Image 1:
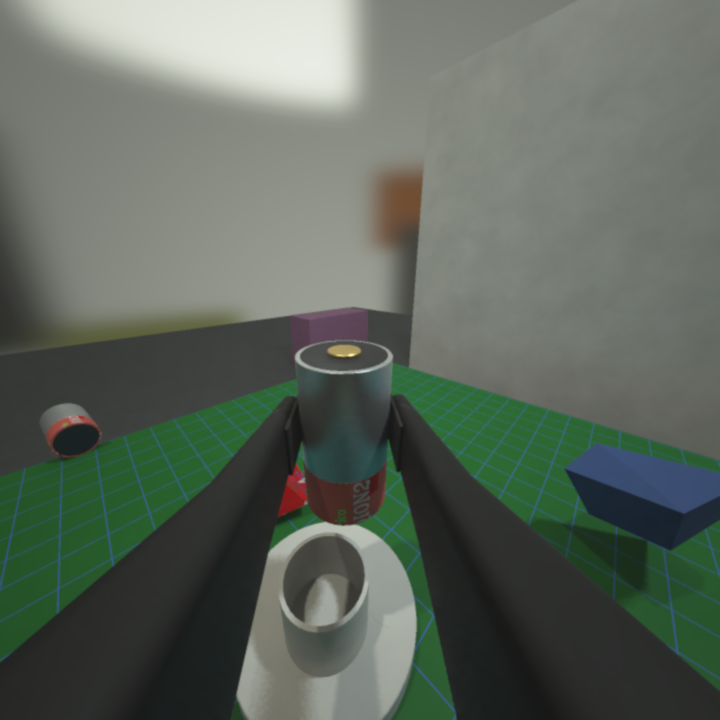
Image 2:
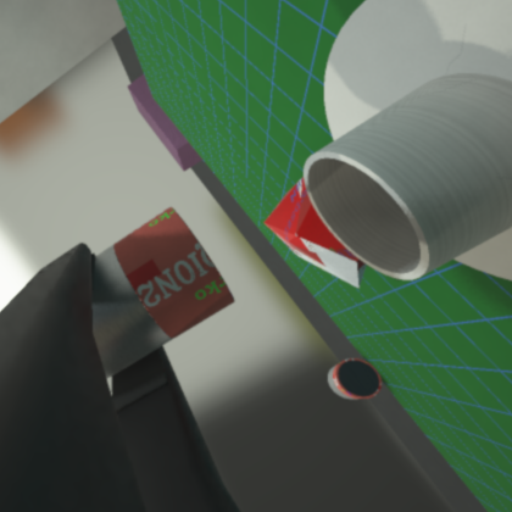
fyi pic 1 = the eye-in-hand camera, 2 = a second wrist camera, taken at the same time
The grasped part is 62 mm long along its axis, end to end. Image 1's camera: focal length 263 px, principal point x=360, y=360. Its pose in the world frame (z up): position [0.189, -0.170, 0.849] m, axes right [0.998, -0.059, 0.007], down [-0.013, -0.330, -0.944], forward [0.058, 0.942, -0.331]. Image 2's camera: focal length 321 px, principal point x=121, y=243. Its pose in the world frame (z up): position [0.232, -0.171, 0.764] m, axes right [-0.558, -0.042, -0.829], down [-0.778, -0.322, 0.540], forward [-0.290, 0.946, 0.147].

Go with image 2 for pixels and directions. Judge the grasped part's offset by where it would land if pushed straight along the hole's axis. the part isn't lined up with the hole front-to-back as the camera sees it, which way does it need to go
forward, toward the camera
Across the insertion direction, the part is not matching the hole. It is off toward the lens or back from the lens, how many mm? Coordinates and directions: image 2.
Back from the lens, 2.8 mm.
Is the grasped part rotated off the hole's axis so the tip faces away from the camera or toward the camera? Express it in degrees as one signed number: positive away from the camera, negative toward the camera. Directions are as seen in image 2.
1
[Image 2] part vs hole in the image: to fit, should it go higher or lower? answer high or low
low
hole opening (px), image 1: x=324, y=574
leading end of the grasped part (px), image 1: x=346, y=489
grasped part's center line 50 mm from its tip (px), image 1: x=344, y=382
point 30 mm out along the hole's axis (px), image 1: x=321, y=523
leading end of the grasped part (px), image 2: x=201, y=252
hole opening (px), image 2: x=355, y=215
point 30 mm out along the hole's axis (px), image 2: x=252, y=276
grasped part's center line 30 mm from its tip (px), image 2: x=117, y=306
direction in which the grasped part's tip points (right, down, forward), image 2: [0.83, -0.55, -0.12]
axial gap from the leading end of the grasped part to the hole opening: 37.7 mm
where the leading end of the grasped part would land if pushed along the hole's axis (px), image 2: x=319, y=179
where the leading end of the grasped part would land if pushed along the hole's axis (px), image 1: x=346, y=552
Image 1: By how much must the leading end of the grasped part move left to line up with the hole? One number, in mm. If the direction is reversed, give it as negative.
10.4
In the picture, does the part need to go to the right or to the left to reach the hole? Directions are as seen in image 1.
It needs to go to the left.
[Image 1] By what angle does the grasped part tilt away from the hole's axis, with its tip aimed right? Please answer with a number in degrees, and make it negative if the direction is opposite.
0
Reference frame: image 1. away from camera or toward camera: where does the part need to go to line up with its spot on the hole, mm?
toward camera, 8.2 mm
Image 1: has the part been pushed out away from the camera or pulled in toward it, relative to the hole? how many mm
pushed out away from the camera, 8.2 mm
